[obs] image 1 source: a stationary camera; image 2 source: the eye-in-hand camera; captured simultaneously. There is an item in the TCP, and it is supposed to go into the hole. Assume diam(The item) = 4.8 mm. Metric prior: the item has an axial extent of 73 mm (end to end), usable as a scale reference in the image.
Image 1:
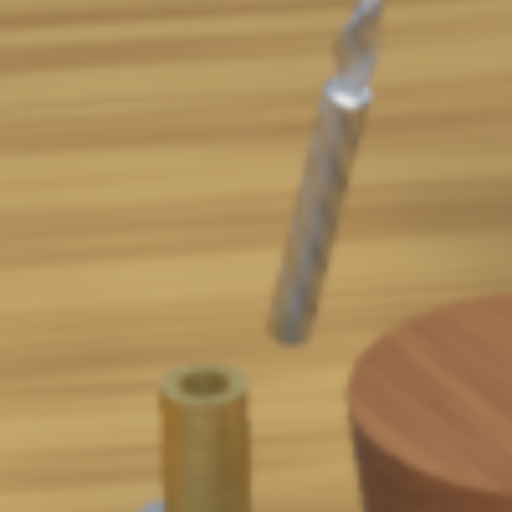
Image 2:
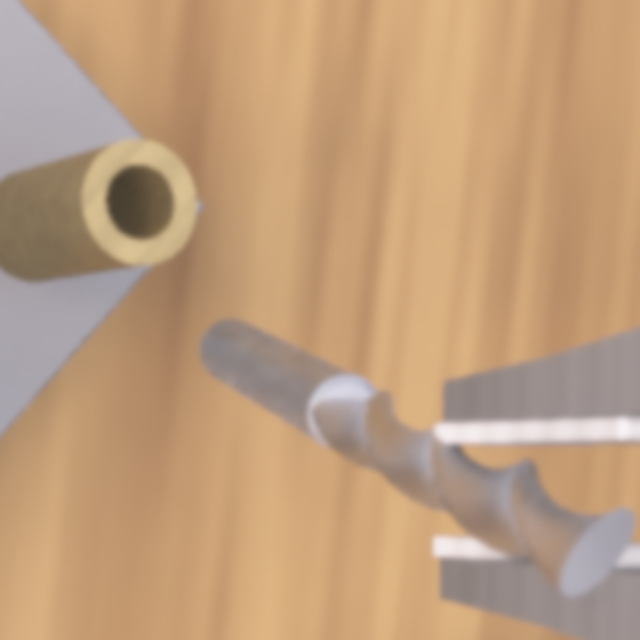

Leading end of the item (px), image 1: [287, 335]
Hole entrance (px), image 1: [203, 383]
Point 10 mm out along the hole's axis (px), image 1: [201, 297]
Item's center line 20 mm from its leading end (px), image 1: [323, 185]
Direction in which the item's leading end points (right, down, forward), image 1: [-0.15, 0.85, 0.51]
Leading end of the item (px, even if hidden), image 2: [229, 349]
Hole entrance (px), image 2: [140, 202]
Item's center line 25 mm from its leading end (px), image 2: [315, 396]
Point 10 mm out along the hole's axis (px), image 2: [199, 189]
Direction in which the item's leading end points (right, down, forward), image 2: [-0.27, -0.21, 0.94]
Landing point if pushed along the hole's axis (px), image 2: [225, 349]
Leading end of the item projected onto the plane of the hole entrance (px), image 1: [287, 340]
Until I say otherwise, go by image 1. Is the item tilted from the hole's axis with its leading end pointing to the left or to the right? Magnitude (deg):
12° left
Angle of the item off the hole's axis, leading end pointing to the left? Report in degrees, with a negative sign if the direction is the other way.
12
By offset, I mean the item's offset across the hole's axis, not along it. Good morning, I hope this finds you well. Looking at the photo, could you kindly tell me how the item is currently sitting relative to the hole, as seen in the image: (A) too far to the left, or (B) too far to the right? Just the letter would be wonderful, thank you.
B
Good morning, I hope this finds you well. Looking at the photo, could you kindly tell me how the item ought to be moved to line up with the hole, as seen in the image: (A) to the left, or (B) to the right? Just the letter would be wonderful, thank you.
A
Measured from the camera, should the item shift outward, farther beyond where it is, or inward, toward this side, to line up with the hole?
Inward
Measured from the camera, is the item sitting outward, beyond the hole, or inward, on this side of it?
Outward
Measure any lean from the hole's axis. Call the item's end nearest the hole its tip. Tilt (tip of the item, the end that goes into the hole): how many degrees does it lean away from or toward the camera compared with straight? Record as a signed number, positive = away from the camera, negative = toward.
11°
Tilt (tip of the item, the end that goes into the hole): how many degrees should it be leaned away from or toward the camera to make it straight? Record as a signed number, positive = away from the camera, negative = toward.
-11°
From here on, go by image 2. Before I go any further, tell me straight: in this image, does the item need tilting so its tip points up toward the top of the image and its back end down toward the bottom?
No
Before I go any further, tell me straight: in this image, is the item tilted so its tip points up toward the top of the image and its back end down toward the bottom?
Yes
